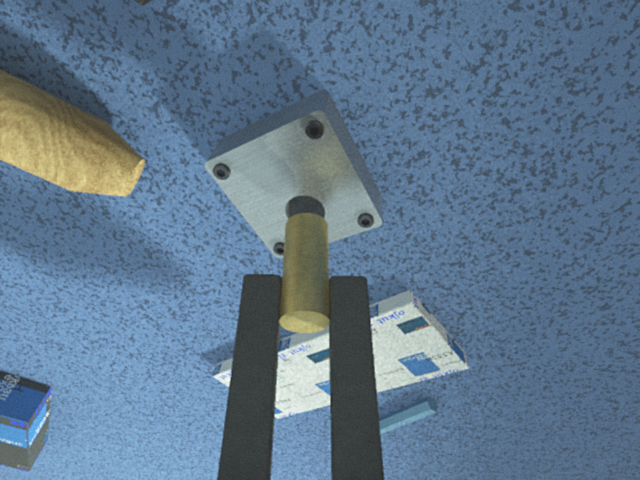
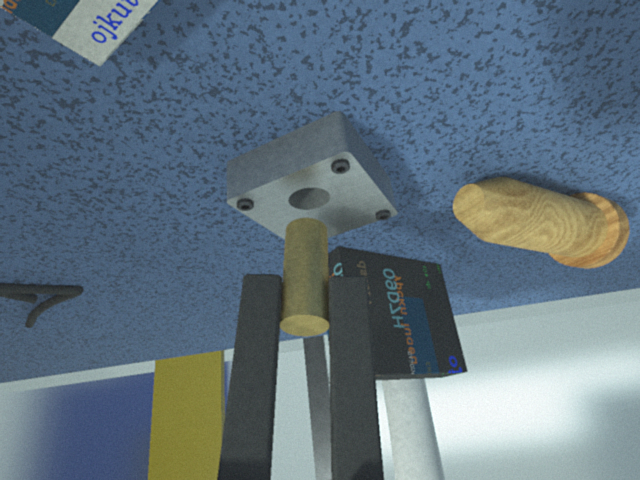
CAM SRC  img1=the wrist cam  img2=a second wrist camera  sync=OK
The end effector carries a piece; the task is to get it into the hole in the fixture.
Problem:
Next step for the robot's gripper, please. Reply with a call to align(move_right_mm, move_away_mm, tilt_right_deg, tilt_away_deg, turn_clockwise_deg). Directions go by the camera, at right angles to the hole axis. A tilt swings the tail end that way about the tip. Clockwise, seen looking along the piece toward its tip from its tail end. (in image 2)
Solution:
align(2.4, -2.6, 6, 12, 0)
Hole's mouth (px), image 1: (305,211)
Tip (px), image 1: (306,226)
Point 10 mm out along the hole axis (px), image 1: (301,228)
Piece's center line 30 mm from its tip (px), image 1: (305,298)
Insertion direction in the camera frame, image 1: [0.11, -0.66, 0.74]
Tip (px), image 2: (306,231)
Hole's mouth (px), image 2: (309,199)
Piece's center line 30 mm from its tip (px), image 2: (305,302)
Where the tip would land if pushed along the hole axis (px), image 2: (303,203)
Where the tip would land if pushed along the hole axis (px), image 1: (310,206)
